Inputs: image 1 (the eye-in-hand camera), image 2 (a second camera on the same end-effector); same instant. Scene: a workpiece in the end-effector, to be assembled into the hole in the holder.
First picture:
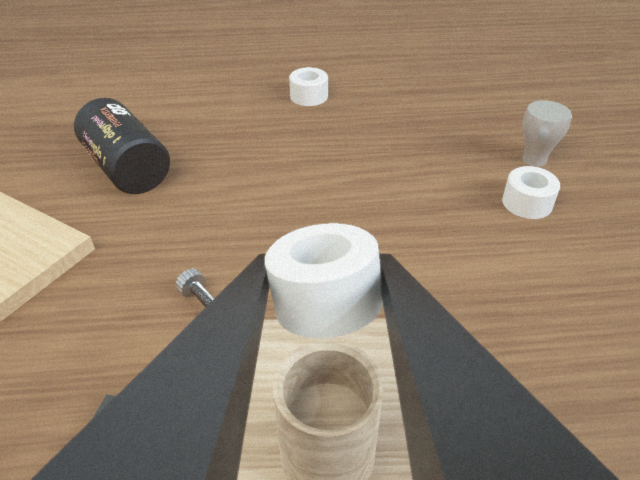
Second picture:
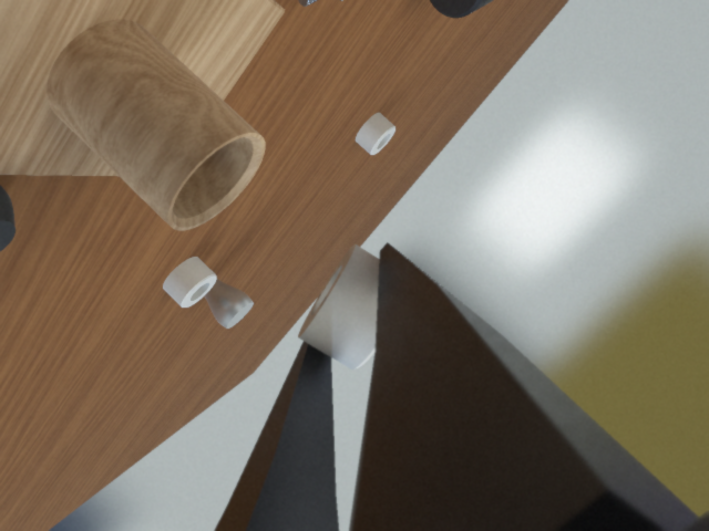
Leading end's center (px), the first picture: (329, 304)
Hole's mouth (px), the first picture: (328, 384)
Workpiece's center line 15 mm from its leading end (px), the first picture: (321, 257)
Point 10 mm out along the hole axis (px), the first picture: (328, 367)
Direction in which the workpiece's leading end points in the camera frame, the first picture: [0.13, 0.88, 0.46]
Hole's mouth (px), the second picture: (219, 183)
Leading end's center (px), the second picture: (326, 290)
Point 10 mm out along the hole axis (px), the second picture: (243, 206)
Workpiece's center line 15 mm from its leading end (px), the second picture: (372, 318)
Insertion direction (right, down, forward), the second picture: [-0.73, -0.68, 0.11]
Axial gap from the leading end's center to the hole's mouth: 44 mm
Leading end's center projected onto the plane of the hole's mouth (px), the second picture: (214, 183)
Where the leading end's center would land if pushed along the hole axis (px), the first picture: (328, 391)

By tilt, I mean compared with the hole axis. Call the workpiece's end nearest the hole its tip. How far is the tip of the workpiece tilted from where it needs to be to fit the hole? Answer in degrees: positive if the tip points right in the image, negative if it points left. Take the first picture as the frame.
+8°

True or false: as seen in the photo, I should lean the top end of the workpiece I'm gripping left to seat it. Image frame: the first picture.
False

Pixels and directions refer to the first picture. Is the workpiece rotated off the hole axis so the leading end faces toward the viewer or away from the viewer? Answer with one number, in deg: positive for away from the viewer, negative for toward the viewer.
-15

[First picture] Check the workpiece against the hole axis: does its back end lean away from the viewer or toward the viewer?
Away

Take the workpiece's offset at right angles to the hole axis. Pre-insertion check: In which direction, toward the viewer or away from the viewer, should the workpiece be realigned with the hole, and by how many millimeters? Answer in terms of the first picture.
Away from the viewer, 3 mm

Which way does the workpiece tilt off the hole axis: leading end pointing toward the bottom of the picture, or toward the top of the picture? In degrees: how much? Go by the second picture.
Down, 12°

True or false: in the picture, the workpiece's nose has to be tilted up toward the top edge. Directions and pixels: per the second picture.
True
